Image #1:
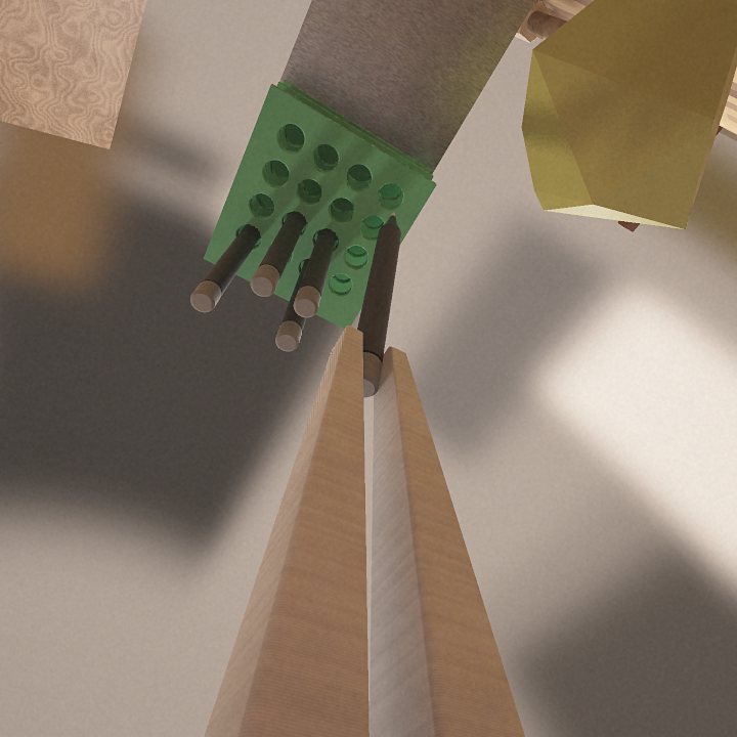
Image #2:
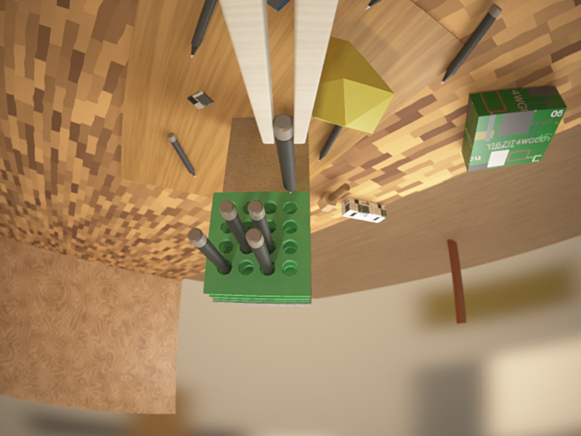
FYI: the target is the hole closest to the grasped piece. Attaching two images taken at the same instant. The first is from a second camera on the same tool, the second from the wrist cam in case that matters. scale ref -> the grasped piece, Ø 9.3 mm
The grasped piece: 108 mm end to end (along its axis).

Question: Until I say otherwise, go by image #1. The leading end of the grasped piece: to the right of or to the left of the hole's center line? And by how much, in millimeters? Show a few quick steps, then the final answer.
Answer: Leading end at [393, 213], hole at [390, 196]
Gap along the axis ≈ 26.9 mm
Pushed straight in, it lands at [392, 197]
Its miss has a component of 2.3 px right
Scale that way ≈ 2.1 px/mm
Offset = 2.3 / 2.1 = 1.1 mm
Answer: 1.1 mm right
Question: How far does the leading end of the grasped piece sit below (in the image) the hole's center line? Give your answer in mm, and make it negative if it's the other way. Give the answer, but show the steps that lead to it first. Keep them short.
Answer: Leading end at [393, 213], hole at [390, 196]
Gap along the axis ≈ 26.9 mm
Pushed straight in, it lands at [392, 197]
Its miss has a component of 1.0 px toward the bottom of the picture
Scale that way ≈ 2.16 px/mm
Offset = 1.0 / 2.16 = 0.5 mm
Answer: 0.5
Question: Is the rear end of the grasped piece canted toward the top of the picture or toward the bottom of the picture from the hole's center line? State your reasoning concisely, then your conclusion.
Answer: Leading end at [393, 213]
50 mm back along its center line: [382, 275]
If it were straight, that would be at [395, 254]
The difference has a component of 22.5 px toward the bottom of the picture
At about 2.71 px/mm, that's 22.5 / 2.71 = 8.3 mm
Its rear end leans asin(8.3 / 50) = 10° that way, so its leading end points toward the top of the picture
Answer: down
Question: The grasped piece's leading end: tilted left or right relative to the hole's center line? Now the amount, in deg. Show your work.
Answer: Leading end at [393, 213]
50 mm back along its center line: [382, 275]
If it were straight, that would be at [395, 254]
The difference has a component of 13.0 px left
At about 2.84 px/mm, that's 13.0 / 2.84 = 4.6 mm
Its rear end leans asin(4.6 / 50) = 5° that way, so its leading end points right
Answer: 5° right
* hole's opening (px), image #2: [290, 207]
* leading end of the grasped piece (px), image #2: [290, 192]
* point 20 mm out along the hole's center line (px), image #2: [289, 196]
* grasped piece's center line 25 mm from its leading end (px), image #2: [289, 181]
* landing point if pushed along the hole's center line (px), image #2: [291, 207]
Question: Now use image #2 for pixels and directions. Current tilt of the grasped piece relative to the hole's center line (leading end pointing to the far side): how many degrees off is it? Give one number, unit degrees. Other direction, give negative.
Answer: 11
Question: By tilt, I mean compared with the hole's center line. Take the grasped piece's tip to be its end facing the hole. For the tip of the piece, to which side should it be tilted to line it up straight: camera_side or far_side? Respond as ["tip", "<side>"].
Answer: ["tip", "camera_side"]
